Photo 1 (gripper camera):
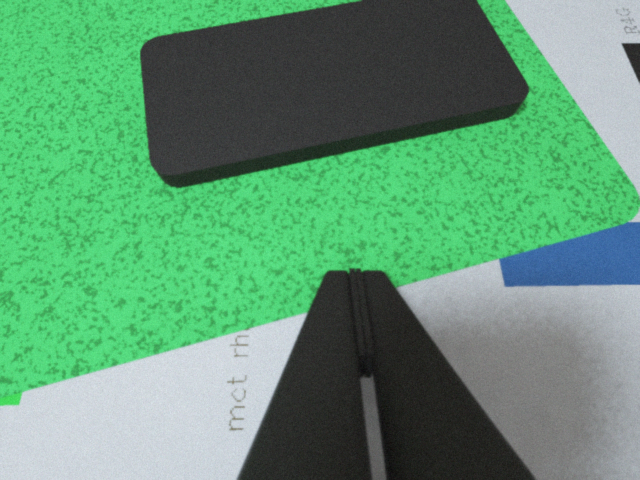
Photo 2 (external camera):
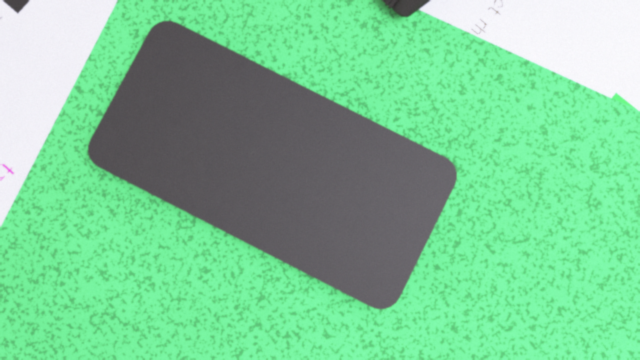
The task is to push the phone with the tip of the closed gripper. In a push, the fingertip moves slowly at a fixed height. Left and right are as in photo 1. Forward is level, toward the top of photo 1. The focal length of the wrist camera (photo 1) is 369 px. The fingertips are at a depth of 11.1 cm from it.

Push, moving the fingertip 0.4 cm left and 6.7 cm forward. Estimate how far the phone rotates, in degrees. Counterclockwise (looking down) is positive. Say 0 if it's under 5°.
0
